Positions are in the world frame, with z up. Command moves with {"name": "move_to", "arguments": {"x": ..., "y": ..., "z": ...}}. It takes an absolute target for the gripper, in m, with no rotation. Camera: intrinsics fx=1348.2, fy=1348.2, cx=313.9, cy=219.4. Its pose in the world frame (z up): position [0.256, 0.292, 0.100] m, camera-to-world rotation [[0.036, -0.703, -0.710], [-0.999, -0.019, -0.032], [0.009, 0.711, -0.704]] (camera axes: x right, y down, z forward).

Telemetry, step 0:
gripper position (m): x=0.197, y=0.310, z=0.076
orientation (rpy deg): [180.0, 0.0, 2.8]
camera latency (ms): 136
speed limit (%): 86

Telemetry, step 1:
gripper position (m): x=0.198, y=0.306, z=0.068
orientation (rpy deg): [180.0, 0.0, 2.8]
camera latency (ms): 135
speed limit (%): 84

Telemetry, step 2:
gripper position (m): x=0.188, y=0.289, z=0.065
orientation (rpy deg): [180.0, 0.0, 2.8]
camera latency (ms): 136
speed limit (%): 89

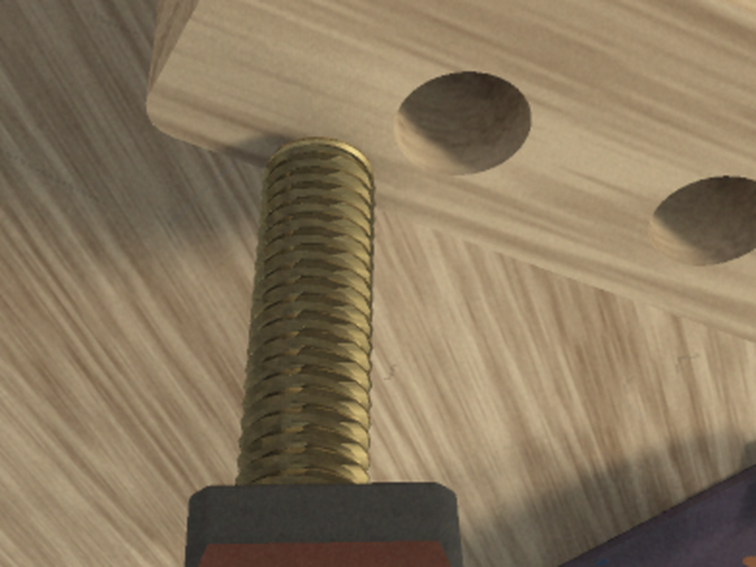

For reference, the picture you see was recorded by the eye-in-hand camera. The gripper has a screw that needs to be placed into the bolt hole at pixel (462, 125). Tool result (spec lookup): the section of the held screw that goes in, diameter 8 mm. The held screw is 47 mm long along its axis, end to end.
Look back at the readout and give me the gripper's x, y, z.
x=0.188, y=0.289, z=0.065

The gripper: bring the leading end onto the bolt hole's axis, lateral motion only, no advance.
{"name": "move_to", "arguments": {"x": 0.192, "y": 0.279, "z": 0.065}}

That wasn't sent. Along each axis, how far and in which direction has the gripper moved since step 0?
x=-0.009, y=-0.021, z=-0.011
